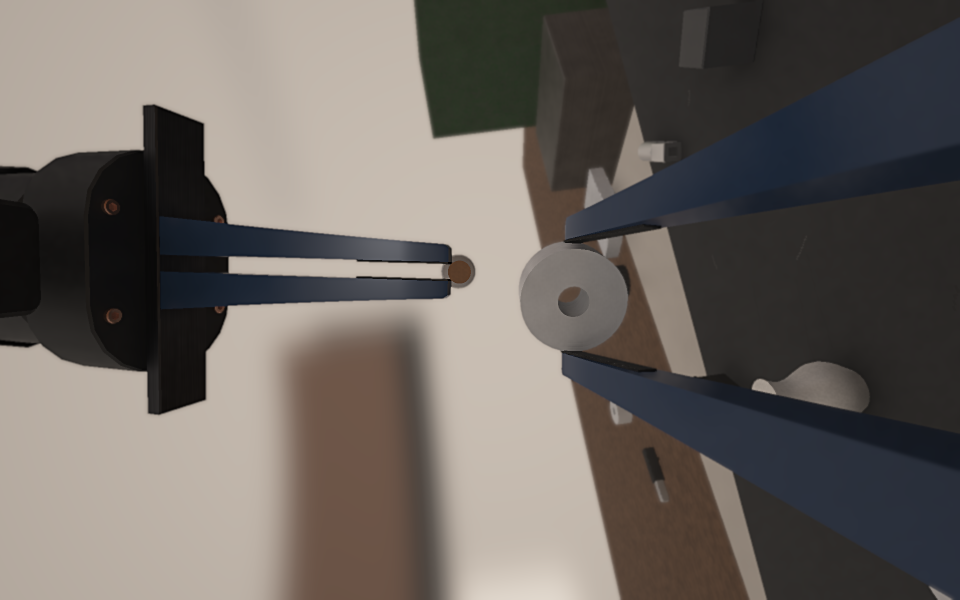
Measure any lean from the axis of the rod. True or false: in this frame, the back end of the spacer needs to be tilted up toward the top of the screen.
True
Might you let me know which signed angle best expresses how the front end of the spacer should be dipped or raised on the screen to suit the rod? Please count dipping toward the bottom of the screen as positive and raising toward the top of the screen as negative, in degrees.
+11°
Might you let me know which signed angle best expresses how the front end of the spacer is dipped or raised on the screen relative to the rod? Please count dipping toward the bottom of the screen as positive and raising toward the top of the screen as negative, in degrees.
-11°
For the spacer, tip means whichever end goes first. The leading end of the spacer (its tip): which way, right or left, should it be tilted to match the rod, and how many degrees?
Left, 6°
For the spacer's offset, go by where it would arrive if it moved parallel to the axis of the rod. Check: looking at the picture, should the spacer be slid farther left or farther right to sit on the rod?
Farther left
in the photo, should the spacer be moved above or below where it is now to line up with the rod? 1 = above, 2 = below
1
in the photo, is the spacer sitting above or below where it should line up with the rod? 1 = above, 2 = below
2
